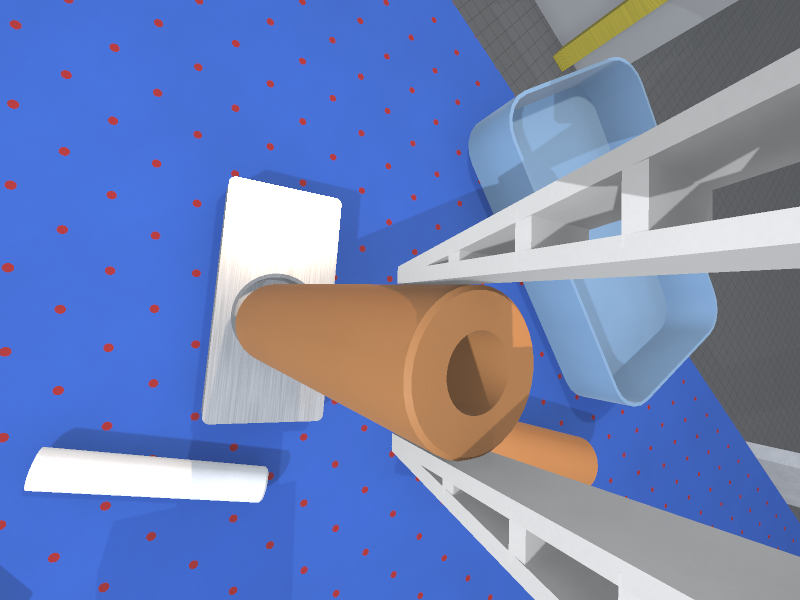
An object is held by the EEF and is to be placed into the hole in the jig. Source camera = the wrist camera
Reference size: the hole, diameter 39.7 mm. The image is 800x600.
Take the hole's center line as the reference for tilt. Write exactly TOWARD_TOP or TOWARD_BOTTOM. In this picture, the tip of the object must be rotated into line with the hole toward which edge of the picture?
TOWARD_BOTTOM
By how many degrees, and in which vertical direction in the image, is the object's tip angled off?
4° up
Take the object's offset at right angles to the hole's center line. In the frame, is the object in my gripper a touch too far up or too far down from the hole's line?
down
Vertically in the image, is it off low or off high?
Low
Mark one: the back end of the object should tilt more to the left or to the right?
left
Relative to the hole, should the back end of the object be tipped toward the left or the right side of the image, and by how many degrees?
Toward the left side, 8 degrees
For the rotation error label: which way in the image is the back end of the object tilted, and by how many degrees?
Right, 8°
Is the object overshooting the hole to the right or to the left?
left
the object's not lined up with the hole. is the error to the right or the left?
to the left
